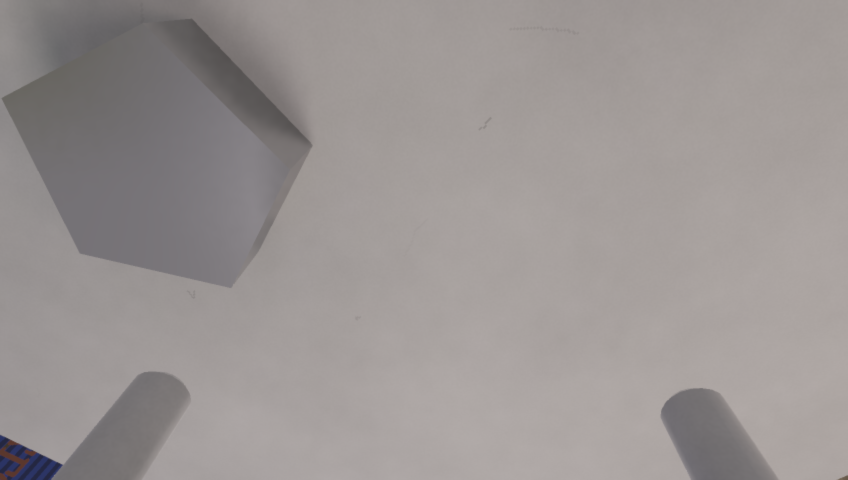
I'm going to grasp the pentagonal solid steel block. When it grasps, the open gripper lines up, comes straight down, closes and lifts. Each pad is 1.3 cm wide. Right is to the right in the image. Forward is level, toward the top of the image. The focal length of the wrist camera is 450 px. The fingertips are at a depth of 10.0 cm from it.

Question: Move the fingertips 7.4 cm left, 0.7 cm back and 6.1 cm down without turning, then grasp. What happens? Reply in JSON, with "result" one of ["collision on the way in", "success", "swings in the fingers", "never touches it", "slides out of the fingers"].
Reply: {"result": "slides out of the fingers"}
